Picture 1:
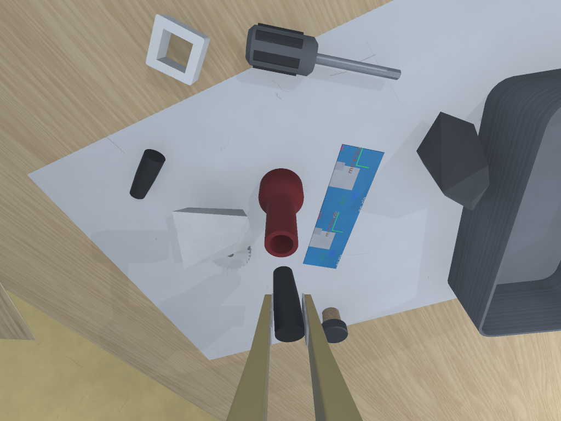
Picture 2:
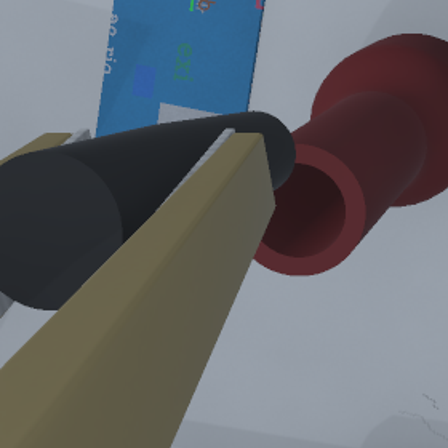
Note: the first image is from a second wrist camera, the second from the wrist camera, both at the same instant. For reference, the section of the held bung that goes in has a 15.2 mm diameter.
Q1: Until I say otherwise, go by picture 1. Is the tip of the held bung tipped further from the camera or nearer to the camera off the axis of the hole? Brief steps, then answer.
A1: If it were straight, the held bung would be seen about 45° from end-on
It's seen about 49° from end-on
Its rear end leans 49 - 45 = 4° further from the camera, so its tip points nearer to the camera
So: Nearer
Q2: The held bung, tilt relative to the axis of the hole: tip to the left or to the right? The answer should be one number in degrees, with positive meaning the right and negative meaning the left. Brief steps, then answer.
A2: Tip at (282, 272)
30 mm back along its center line: (287, 314)
If it were straight, that would be at (283, 312)
The difference has a component of 4.8 px to the right
At about 1.83 px/mm, that's 4.8 / 1.83 = 2.6 mm
Its rear end leans asin(2.6 / 30) = 5° that way, so its tip points to the left
So: -5
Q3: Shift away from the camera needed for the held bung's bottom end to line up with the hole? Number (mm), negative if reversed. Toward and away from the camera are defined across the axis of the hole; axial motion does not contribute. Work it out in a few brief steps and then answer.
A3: Picture 1: tip at (282, 272), hole at (281, 244)
Picture 2: tip at (255, 152), hole at (297, 210)
Let g be the gap along the axis, d the offset away from picture 1's camera, and s the offset to the right in picture 1
s ≈ 0.8 mm
In picture 1 it looks 17.7 mm out along the axis: 0.64 g + 0.77 d = 17.7
In picture 2 it looks -1.2 mm out along the axis: 0.46 g - 0.58 d + 0.68 s = -1.2
Solving: g = 12.3 mm, d = 12.8 mm
So: -12.8
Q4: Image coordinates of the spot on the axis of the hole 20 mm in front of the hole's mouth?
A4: (281, 266)
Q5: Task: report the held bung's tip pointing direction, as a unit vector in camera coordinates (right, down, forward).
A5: [-0.09, -0.60, 0.80]
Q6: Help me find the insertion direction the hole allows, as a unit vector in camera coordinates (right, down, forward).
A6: [0.00, -0.54, 0.84]
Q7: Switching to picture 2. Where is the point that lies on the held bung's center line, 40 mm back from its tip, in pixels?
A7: (55, 227)
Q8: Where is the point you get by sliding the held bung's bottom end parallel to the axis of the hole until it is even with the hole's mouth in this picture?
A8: (287, 132)
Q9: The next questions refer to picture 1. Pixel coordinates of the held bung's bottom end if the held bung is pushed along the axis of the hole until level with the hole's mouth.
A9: (282, 259)
